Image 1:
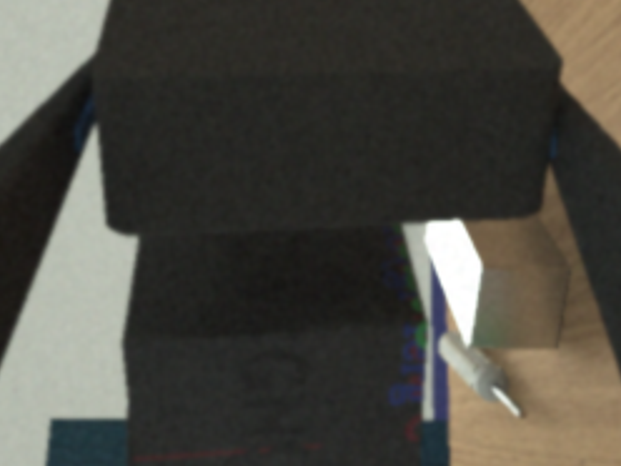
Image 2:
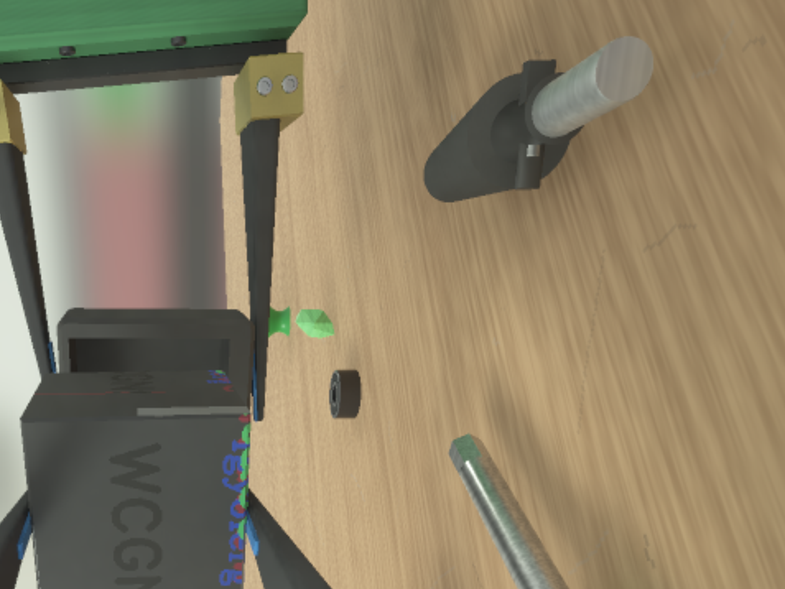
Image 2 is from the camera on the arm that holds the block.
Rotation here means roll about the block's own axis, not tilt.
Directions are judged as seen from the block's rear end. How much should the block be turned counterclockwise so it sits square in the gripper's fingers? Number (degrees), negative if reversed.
-1

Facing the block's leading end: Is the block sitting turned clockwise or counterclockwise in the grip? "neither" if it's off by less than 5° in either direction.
neither
